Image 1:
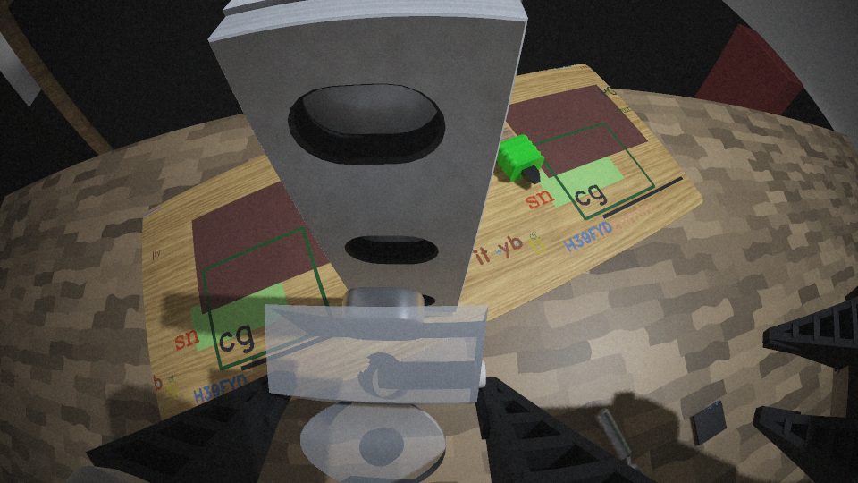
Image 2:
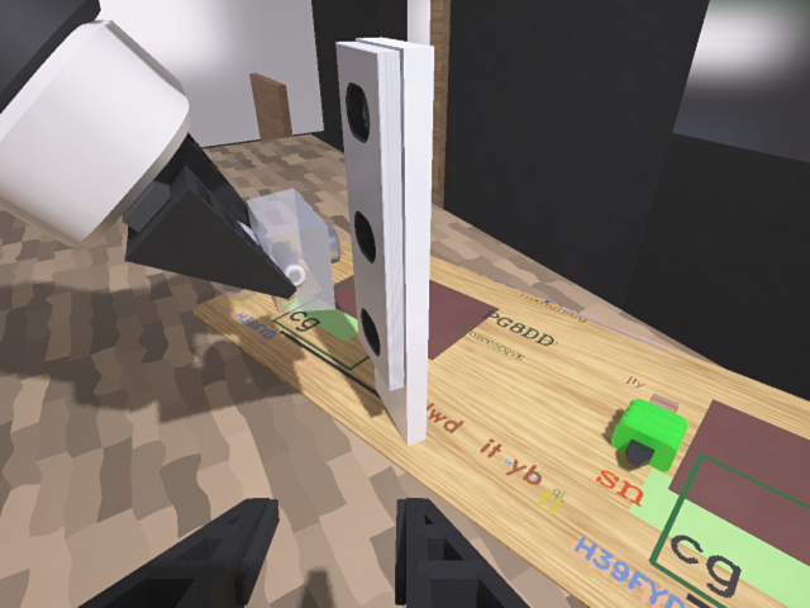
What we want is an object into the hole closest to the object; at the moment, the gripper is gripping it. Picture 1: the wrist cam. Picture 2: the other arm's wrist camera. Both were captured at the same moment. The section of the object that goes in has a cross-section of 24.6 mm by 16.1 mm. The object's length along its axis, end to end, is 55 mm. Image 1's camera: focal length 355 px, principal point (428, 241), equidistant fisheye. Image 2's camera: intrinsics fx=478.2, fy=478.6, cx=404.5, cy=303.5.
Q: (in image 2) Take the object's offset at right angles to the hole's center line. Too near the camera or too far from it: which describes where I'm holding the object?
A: Too far from it.
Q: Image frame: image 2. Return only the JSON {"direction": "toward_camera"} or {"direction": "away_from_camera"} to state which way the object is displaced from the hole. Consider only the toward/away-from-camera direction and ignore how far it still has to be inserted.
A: {"direction": "away_from_camera"}
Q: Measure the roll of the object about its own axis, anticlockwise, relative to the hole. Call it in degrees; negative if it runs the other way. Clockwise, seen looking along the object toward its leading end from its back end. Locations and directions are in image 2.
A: +3.0
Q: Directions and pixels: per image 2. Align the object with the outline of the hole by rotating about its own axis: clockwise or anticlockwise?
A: clockwise
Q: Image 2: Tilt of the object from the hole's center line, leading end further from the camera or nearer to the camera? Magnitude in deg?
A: further, 1.2°
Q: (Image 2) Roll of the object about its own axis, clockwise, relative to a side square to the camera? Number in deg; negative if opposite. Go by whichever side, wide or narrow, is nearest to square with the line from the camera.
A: +22.3
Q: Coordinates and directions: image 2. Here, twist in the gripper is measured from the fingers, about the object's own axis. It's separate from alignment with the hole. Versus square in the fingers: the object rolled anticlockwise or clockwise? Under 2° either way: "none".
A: anticlockwise
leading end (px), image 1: (383, 295)
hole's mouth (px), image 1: (391, 251)
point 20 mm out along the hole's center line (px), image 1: (387, 312)
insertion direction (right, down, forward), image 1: [0.01, -0.90, 0.44]
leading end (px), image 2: (332, 241)
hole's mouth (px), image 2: (364, 236)
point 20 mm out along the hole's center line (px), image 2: (322, 244)
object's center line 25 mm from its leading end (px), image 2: (277, 250)
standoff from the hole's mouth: 15 mm
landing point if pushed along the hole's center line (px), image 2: (363, 235)
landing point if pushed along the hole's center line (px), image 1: (386, 251)
